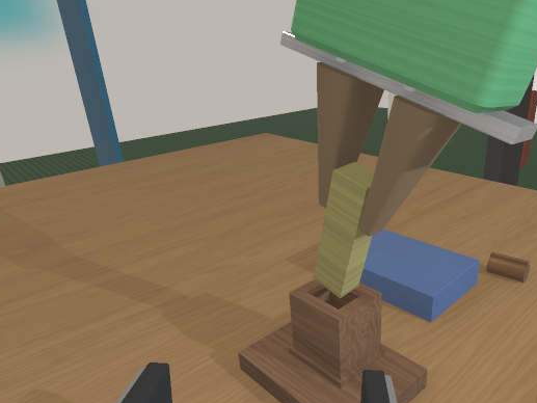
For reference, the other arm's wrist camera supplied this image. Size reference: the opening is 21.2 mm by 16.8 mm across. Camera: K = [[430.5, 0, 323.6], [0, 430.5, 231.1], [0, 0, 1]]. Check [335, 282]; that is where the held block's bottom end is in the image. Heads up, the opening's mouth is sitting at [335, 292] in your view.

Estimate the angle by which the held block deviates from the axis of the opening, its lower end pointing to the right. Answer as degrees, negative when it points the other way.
-11
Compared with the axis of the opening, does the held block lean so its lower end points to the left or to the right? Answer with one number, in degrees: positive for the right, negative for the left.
-11
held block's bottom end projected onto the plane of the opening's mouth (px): [336, 291]
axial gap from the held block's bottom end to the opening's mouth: 5.7 mm
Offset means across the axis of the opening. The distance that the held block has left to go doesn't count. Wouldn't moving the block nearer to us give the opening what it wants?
Yes
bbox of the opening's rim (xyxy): [311, 280, 359, 306]
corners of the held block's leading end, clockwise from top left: [314, 278], [332, 267], [357, 286], [339, 298]
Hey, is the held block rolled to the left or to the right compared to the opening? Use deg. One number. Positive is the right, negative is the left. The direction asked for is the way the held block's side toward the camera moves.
3
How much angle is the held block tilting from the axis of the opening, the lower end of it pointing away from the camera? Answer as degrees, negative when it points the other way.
13
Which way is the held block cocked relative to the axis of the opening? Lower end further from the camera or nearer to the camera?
further
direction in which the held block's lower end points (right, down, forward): [-0.15, 0.79, 0.60]
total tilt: 16 degrees
